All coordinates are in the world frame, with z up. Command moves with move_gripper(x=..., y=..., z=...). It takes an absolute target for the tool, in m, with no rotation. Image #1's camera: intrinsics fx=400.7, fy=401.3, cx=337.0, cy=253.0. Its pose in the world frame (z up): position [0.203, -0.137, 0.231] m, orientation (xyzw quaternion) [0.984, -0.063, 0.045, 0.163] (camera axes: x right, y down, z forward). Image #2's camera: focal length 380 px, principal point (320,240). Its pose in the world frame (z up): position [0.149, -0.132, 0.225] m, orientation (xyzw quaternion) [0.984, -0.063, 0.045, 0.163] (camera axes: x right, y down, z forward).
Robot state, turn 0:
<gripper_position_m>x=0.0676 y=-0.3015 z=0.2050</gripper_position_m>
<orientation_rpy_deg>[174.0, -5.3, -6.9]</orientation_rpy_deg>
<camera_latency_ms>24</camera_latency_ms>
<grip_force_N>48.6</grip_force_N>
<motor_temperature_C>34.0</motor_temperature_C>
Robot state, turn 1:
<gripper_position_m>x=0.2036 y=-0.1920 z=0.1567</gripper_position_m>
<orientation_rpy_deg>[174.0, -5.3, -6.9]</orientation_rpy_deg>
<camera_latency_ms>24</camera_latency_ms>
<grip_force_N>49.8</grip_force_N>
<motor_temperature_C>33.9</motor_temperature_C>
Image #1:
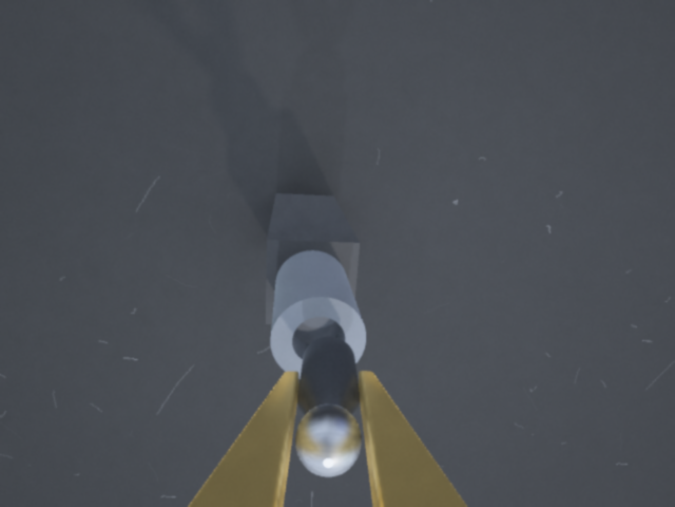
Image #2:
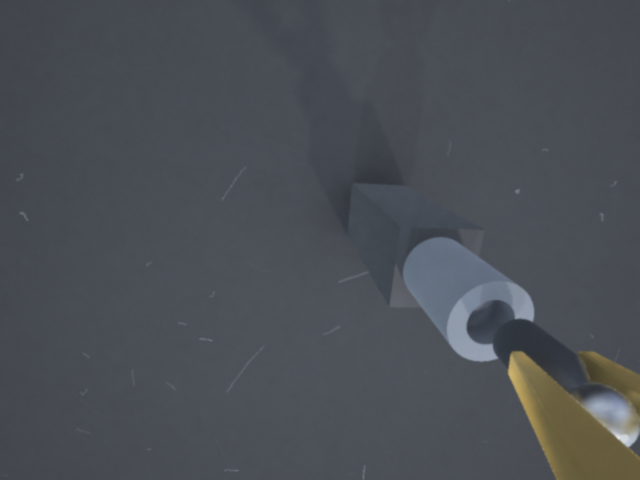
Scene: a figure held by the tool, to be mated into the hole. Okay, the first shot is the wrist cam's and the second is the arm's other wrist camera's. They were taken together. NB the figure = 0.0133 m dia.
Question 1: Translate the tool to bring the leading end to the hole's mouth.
move_gripper(x=0.2017, y=-0.1917, z=0.1472)
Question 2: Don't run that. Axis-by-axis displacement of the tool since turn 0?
x=0.1360 y=0.1095 z=-0.0483
